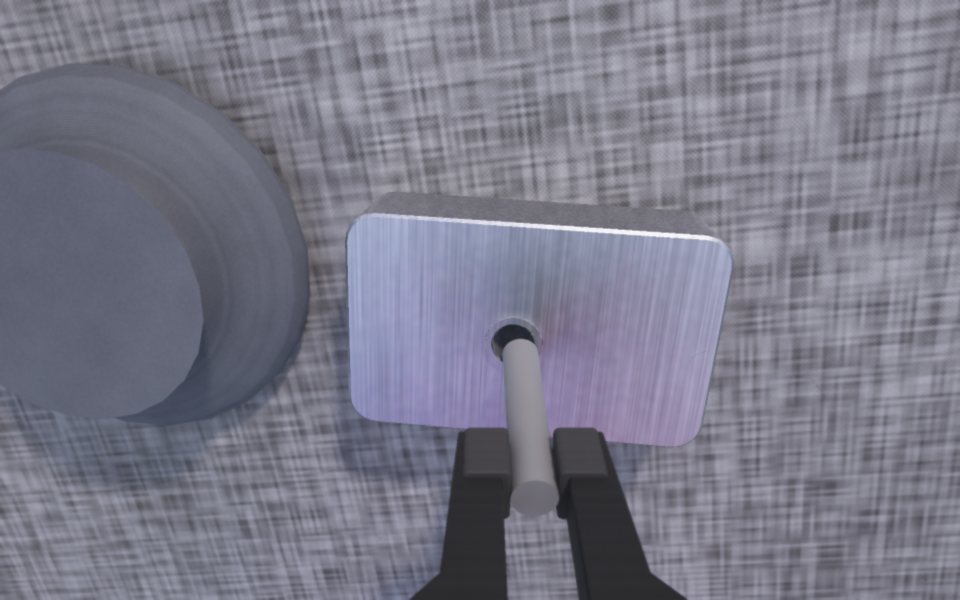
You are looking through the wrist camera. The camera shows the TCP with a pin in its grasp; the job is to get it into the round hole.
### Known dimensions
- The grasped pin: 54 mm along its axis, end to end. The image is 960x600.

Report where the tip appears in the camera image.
[520, 354]
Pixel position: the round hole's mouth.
[513, 344]
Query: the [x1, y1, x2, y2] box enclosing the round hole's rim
[492, 325, 534, 363]
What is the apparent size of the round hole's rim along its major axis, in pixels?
42
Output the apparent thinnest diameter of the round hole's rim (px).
38
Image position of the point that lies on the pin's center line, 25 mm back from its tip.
[525, 409]
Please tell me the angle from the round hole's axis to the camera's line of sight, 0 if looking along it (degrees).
25
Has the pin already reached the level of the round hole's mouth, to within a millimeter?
Yes
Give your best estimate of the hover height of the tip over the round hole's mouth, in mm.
0.8
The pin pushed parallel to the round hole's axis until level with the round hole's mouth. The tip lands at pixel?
[520, 352]
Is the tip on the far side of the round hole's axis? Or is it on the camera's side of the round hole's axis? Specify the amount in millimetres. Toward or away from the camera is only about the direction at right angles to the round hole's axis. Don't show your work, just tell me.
2.4 mm to the far side
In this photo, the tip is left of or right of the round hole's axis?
Right
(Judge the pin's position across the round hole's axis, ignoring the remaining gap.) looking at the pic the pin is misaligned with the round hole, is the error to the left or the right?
to the right
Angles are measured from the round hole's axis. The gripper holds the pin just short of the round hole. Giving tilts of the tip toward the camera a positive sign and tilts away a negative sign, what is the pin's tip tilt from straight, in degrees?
+6°
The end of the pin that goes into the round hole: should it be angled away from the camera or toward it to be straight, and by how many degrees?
Away from the camera, 6°
